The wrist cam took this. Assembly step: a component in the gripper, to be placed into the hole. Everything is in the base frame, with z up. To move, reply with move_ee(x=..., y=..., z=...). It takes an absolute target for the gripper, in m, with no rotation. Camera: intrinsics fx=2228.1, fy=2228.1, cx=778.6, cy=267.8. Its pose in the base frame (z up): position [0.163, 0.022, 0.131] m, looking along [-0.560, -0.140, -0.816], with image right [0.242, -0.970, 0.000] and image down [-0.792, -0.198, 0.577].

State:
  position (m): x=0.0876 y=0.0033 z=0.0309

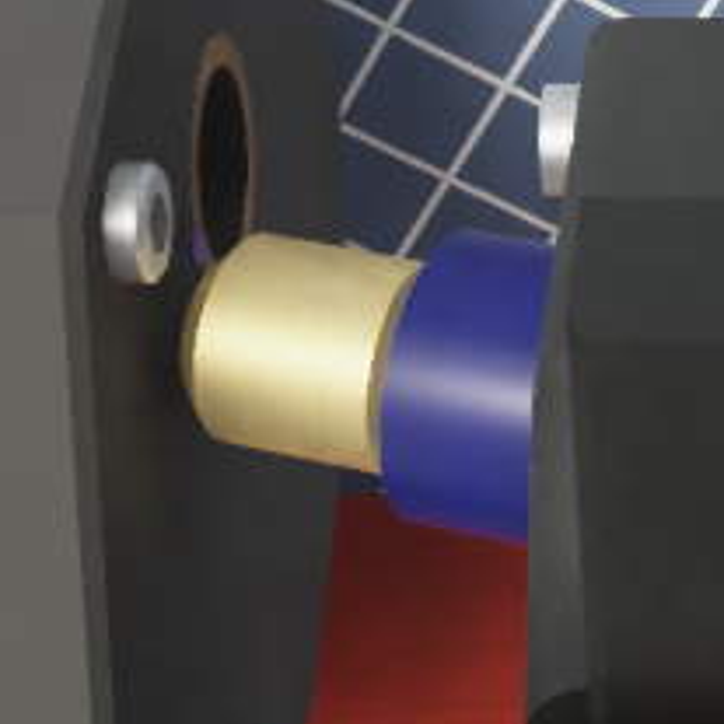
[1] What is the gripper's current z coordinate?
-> 0.0309
